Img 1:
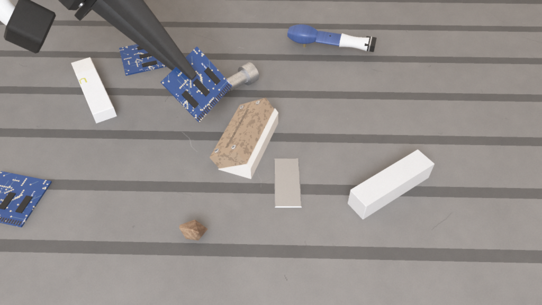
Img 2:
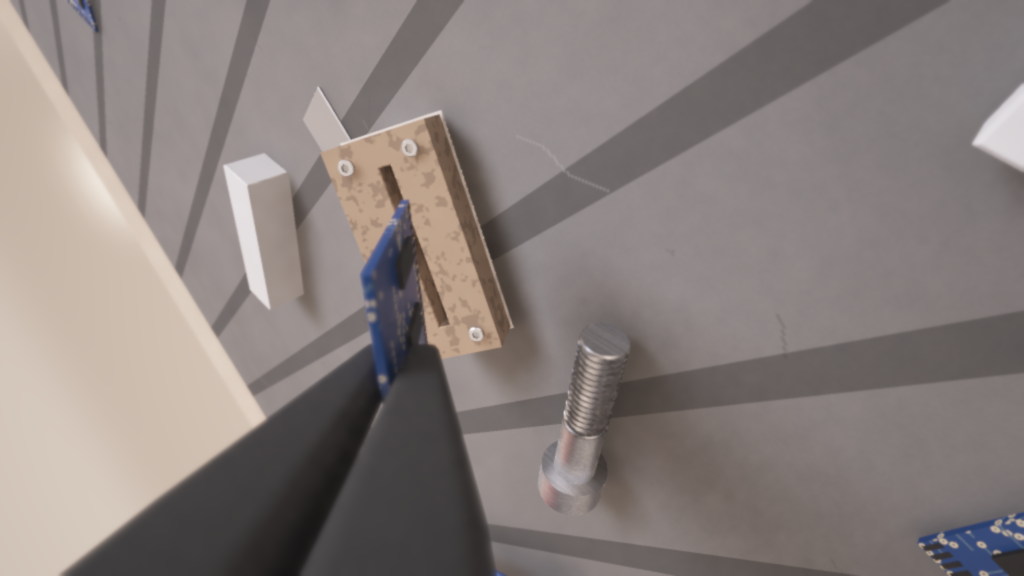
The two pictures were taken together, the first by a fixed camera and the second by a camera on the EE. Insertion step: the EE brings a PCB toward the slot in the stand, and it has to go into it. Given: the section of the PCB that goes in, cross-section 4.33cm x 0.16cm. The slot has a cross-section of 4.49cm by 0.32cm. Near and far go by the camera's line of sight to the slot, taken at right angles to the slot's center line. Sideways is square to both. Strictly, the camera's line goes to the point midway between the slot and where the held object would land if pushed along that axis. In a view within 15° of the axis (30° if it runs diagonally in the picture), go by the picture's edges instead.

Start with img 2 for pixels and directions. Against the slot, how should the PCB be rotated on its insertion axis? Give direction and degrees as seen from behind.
Anticlockwise 14.3°

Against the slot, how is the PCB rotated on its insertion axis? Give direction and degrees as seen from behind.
Clockwise 14.3°

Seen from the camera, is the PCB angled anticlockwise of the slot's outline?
No

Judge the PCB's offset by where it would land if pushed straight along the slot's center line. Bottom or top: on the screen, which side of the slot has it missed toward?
bottom

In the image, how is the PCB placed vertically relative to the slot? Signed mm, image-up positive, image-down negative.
-2.4 mm

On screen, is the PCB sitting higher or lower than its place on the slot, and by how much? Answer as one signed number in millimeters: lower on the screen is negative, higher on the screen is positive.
-2.4 mm

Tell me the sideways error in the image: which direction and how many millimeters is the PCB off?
Right, 8.5 mm

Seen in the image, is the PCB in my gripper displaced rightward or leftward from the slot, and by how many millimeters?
Rightward, 8.5 mm

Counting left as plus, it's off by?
-8.5 mm

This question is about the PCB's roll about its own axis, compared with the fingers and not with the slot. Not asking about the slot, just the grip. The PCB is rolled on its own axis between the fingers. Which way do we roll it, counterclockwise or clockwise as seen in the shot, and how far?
Clockwise, 3.4°

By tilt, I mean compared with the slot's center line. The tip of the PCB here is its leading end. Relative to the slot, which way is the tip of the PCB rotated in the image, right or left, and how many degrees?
Left, 12.4 degrees

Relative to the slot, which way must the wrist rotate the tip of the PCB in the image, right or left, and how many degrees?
Right, 12.4 degrees

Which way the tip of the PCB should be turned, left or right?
It should be turned to the right.
